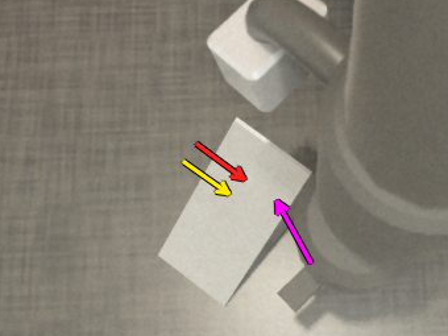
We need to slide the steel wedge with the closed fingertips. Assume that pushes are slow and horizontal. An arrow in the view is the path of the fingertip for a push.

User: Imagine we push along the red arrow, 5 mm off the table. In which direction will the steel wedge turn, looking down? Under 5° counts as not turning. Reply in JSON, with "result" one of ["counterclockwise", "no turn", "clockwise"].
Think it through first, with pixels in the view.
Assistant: The push goes from (197, 144) to (243, 178).
In the view, it goes mostly right.
The center of mass is at (245, 202). Projected to the push's height, it's at (248, 207).
The push's line passes above the center of mass.
Pushing right, above the center of mass, turns it clockwise.
Answer: {"result": "clockwise"}
